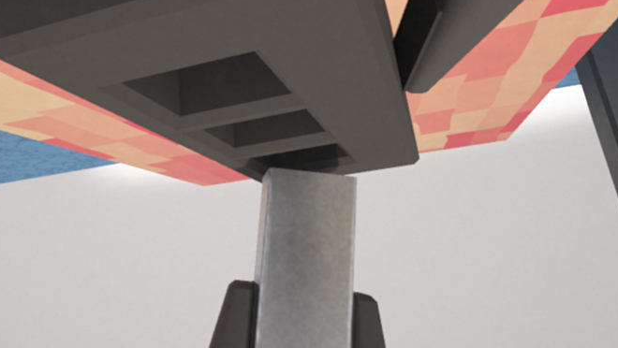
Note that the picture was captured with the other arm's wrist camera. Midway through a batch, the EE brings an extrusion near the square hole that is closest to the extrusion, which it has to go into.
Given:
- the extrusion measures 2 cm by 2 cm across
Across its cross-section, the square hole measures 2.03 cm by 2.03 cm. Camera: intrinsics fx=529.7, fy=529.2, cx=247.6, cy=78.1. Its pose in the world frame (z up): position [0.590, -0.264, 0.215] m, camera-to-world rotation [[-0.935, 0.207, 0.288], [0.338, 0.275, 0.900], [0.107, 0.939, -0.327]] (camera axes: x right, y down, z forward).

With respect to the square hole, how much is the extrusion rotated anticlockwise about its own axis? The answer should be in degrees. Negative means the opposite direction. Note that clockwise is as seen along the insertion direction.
-24
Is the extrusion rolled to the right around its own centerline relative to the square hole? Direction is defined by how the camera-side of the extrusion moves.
Yes
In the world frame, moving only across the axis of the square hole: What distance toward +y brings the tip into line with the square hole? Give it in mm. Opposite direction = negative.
-4.3
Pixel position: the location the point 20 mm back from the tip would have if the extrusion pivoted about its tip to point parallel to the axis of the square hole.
(318, 265)
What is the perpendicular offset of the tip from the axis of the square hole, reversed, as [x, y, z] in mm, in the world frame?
[0.3, -4.3, -0.2]
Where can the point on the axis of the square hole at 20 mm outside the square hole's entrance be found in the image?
(310, 250)
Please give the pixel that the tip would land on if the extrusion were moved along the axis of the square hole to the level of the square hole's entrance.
(305, 165)
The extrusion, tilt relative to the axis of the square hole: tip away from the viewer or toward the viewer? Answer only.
Toward
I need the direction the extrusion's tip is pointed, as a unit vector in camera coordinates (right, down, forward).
[0.10, -0.95, 0.31]
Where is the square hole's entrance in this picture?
(299, 161)
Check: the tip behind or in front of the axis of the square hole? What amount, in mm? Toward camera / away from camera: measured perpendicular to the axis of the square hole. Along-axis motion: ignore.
4.2 mm behind
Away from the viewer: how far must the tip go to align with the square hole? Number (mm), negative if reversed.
-4.2
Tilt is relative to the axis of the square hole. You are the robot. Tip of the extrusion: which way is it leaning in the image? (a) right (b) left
a
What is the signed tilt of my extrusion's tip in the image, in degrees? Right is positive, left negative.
11°
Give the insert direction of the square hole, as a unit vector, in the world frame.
[0.00, 0.05, -1.00]
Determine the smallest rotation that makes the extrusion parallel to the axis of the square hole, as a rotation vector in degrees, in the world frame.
[0, -11, -1]
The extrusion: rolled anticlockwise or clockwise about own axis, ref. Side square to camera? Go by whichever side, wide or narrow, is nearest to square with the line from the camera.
Clockwise
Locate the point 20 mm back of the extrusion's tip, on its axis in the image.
(301, 265)
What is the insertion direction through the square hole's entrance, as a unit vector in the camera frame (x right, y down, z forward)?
[-0.09, -0.92, 0.38]
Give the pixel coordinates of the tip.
(307, 177)
